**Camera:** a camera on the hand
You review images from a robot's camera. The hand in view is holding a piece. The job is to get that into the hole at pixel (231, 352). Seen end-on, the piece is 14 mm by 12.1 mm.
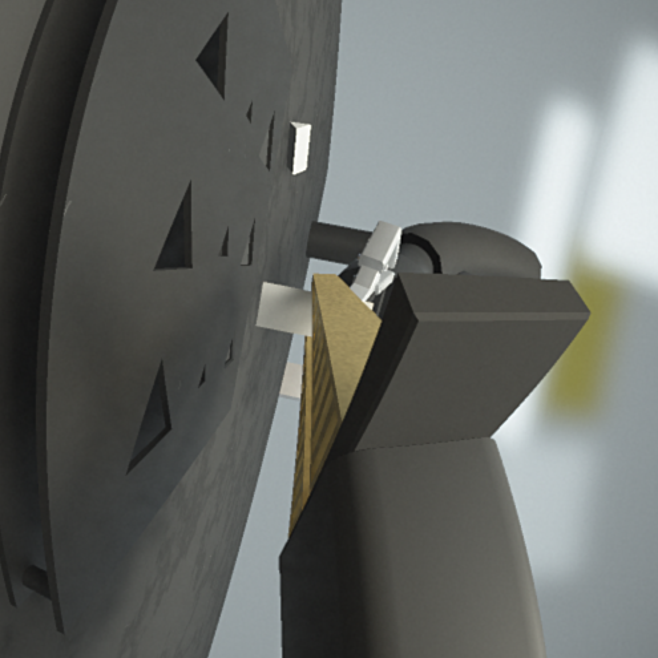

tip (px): [261, 301]
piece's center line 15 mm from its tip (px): [308, 310]
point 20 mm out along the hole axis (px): [283, 364]
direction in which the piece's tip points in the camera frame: [-0.97, -0.19, 0.12]
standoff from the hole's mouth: 10.5 mm
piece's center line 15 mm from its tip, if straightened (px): [308, 310]
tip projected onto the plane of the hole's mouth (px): [229, 294]
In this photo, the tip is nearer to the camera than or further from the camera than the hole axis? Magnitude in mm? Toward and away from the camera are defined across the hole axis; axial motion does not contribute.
Hard to tell from this view: probably between 26.0 mm nearer and 15.0 mm nearer. A closer look or another angle would help.
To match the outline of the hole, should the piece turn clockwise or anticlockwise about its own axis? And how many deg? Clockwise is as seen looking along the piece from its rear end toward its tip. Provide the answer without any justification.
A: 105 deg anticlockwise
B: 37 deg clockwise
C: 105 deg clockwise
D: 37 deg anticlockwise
B
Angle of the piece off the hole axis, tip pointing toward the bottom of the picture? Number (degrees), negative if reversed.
1
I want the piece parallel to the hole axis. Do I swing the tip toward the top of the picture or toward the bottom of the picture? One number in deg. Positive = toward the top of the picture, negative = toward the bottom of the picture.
1
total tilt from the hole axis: 3 deg
